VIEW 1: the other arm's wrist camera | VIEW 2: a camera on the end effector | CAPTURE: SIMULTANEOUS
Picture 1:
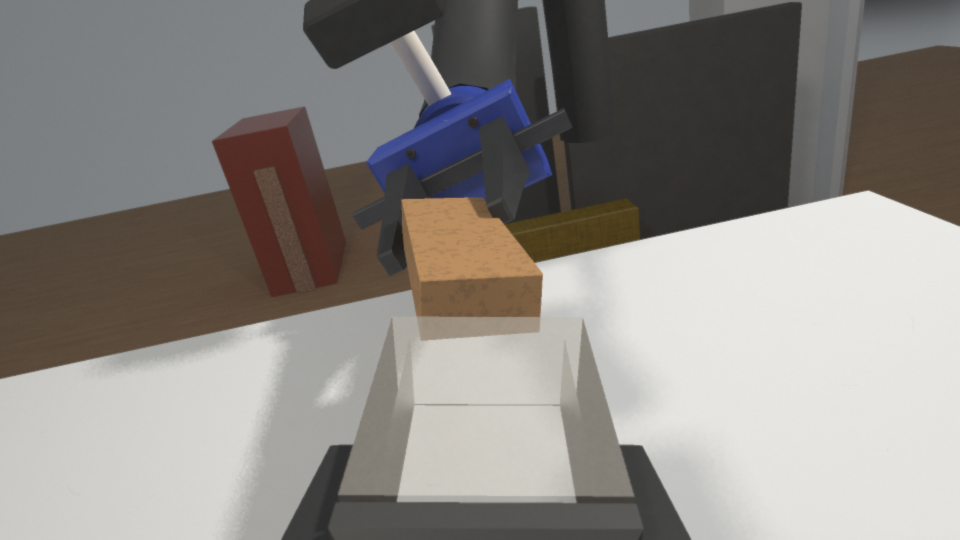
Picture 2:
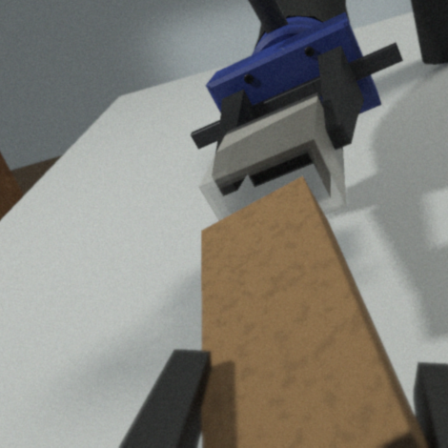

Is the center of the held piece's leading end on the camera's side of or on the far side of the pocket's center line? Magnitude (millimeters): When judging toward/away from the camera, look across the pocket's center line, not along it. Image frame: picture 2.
Camera's side, 2 mm

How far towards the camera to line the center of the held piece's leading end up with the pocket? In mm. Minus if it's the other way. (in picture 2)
-2

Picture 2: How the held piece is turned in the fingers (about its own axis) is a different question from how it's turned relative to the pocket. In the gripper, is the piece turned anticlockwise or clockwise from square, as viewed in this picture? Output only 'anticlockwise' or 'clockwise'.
anticlockwise

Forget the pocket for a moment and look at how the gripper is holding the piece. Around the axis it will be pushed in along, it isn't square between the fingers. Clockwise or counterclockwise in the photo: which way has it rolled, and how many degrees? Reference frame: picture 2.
counterclockwise, 29 degrees

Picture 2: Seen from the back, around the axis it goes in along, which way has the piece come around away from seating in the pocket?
Counterclockwise

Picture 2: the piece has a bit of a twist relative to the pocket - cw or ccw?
ccw

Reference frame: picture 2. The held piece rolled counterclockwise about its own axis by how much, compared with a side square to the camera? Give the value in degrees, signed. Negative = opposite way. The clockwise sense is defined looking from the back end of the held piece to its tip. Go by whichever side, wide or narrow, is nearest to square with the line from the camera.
17

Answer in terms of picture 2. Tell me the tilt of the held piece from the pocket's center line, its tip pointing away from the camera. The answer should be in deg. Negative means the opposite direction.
3

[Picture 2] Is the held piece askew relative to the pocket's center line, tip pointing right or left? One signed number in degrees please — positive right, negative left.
-12

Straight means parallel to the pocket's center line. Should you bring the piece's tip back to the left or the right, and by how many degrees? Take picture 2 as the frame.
The right, 12°
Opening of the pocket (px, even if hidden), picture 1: (487,366)
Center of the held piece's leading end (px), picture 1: (482,307)
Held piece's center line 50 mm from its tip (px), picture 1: (454,246)
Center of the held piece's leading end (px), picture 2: (266,225)
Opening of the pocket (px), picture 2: (272,197)
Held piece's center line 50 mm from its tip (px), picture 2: (293,347)
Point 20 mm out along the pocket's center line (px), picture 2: (266,228)
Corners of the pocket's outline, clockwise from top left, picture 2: (214,192), (307,154), (330,201), (240,236)
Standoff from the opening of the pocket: 23 mm
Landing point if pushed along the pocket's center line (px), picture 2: (274,190)
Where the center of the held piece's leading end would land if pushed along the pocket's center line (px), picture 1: (481,359)
